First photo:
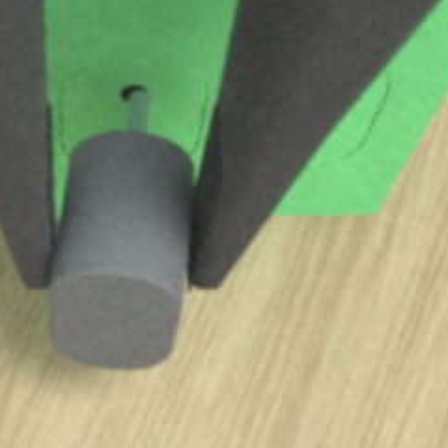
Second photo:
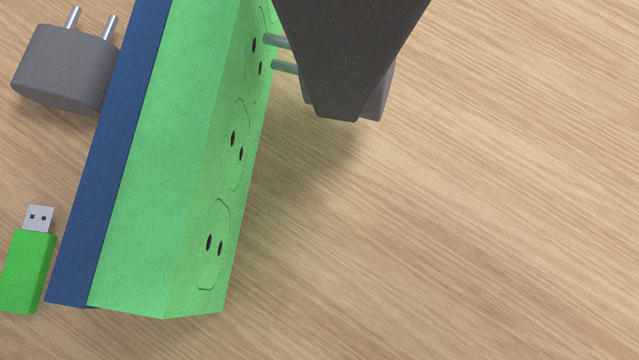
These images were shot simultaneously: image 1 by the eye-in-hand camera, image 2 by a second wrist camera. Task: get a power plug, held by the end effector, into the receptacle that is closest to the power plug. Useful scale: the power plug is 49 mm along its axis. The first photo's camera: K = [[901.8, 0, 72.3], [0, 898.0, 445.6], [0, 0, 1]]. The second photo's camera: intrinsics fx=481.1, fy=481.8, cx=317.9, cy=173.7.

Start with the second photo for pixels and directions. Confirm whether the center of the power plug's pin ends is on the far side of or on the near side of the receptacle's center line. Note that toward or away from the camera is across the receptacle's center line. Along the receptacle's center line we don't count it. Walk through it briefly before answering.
The second photo: tip at [268, 51], receptacle at [257, 57]
The first photo: tip at [137, 127], receptacle at [131, 121]
Let g be the gap along the axis, d the offset away from the second photo's camera, and s the offset downward in the second photo
s ≈ -3.0 mm
In the second photo it looks 3.9 mm out along the axis: 0.98 g + 0.2 d = 3.9
In the first photo it looks 1.2 mm across the axis (right is positive): 0.41 d - 0.91 s = 1.2
Solving: g = 4.7 mm, d = -3.7 mm
=> Near side
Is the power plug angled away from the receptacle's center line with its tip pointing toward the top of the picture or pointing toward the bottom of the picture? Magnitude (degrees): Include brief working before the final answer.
Tip at [268, 51]
30 mm back along its center line: [341, 68]
If it were straight, that would be at [343, 63]
The difference has a component of 6.0 px toward the bottom of the picture
At about 2.66 px/mm, that's 6.0 / 2.66 = 2.3 mm
Its rear end leans asin(2.3 / 30) = 4° that way, so its tip points toward the top of the picture
=> 4 degrees up
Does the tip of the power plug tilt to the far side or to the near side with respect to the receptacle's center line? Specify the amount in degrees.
7 degrees to the far side
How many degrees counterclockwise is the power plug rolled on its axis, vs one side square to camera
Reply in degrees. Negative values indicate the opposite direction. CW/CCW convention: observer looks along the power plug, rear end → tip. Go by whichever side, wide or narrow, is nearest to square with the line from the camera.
-28
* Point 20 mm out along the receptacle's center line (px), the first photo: [133, 201]
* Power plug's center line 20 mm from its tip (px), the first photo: [127, 205]
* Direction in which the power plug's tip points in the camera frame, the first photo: [0.12, -0.93, 0.33]
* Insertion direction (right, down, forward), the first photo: [0.00, -0.96, 0.27]
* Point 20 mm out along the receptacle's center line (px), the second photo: [306, 65]
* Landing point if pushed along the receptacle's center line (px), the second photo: [256, 49]
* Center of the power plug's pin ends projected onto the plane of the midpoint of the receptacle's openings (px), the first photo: [136, 108]
